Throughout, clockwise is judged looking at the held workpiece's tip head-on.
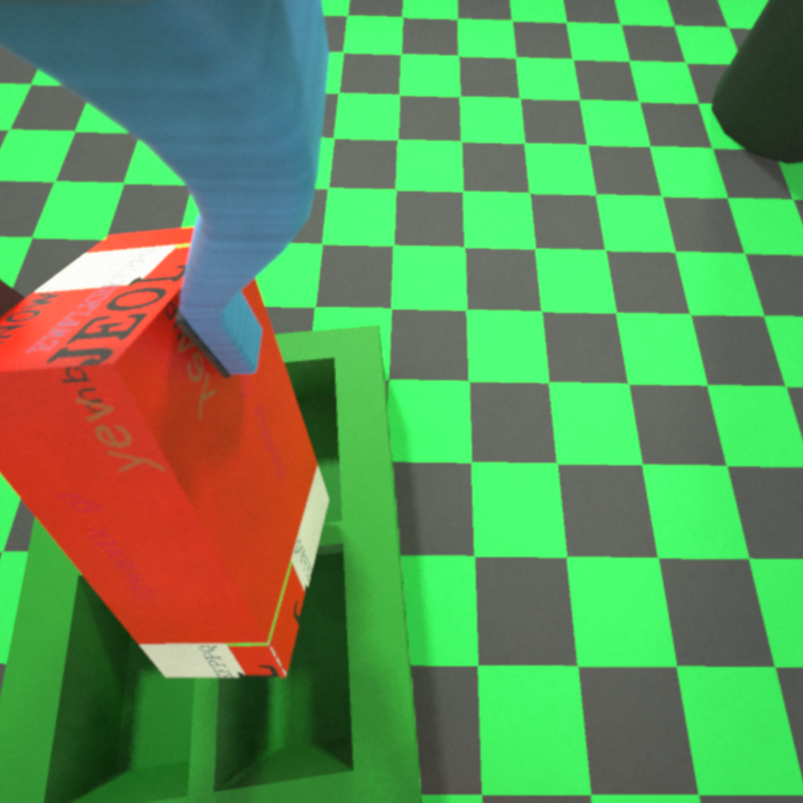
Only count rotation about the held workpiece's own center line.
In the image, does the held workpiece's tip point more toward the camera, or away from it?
away
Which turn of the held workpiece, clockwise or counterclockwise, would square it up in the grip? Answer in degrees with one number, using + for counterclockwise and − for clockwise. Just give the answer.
-4
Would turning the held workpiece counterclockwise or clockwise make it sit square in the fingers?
clockwise
